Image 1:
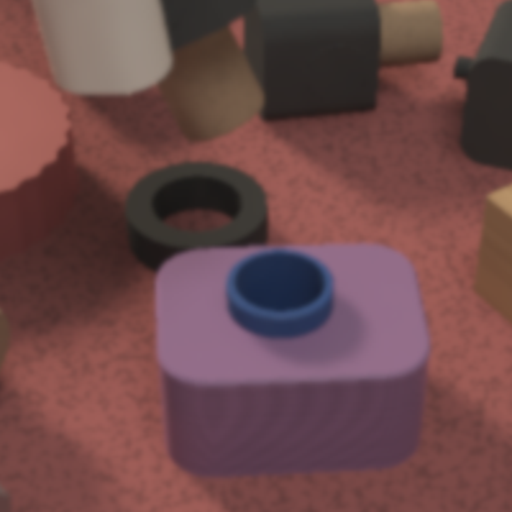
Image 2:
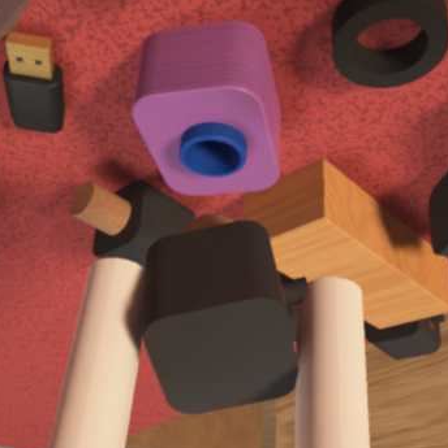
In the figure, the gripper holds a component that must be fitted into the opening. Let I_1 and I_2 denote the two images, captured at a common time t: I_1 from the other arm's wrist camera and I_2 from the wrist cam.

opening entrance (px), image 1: [280, 281]
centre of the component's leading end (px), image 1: [225, 118]
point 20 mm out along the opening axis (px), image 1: [280, 189]
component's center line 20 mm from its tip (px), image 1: [168, 7]
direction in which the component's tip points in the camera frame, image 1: [0.40, 0.74, 0.54]
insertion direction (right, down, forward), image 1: [-0.03, 0.68, 0.73]
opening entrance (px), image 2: [212, 158]
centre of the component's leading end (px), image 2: [211, 237]
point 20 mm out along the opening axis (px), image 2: [207, 217]
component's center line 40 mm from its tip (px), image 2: [222, 344]
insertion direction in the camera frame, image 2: [0.06, -0.90, 0.43]
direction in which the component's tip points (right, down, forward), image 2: [-0.06, -0.61, 0.79]
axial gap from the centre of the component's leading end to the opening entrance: 32 mm
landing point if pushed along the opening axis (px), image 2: [218, 137]
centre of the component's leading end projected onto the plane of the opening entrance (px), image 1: [229, 269]

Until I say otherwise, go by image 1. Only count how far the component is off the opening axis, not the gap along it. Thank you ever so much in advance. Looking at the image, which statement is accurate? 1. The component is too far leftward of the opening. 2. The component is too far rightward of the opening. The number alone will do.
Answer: 1

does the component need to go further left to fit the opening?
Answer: no

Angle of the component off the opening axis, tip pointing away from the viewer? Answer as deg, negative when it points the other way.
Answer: -13

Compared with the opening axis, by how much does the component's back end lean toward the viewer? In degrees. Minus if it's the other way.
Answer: -13

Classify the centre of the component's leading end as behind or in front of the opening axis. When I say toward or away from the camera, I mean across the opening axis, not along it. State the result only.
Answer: behind

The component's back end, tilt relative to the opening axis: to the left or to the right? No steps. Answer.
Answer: left
